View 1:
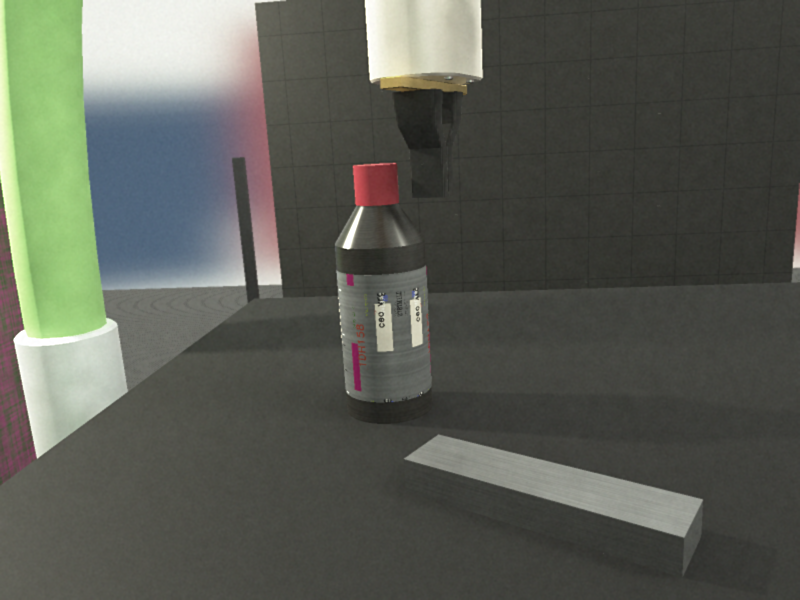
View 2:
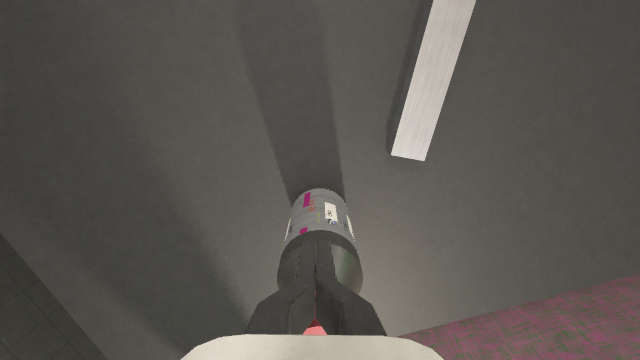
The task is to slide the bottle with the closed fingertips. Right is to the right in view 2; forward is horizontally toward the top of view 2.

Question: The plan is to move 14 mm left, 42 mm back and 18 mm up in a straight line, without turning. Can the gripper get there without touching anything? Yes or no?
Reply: No
